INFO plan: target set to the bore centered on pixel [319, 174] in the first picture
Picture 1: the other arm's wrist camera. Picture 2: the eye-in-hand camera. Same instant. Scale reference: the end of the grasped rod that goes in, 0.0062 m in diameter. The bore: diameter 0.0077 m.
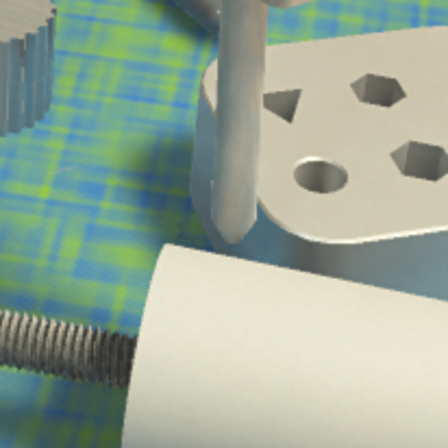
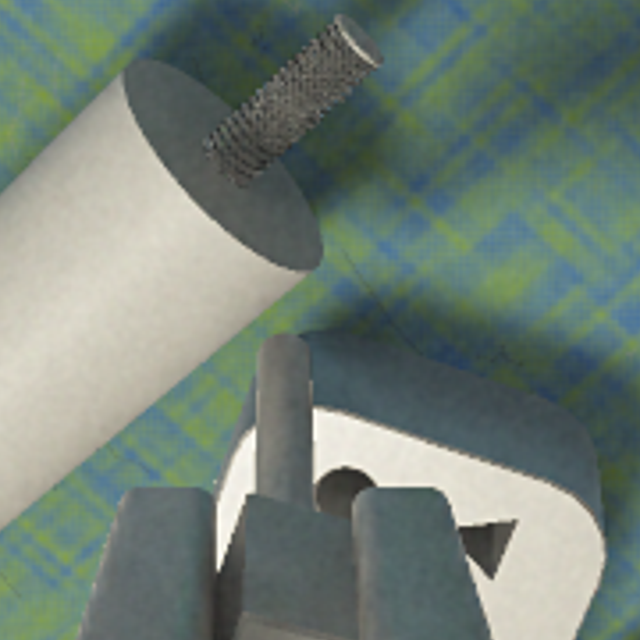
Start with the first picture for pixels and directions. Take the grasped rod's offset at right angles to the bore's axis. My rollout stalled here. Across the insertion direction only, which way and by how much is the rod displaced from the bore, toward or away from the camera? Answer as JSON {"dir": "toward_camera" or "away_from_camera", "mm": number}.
{"dir": "toward_camera", "mm": 20}

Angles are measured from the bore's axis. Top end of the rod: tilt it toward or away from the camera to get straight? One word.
toward

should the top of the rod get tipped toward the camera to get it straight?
yes

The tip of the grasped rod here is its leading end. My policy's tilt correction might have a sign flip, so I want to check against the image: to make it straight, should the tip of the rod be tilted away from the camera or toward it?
The tip should be tilted away from the camera.

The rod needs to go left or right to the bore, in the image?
Right

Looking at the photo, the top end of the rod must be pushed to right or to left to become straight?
right

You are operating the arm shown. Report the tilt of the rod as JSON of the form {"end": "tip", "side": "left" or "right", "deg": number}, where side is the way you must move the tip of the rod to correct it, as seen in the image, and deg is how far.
{"end": "tip", "side": "left", "deg": 4}
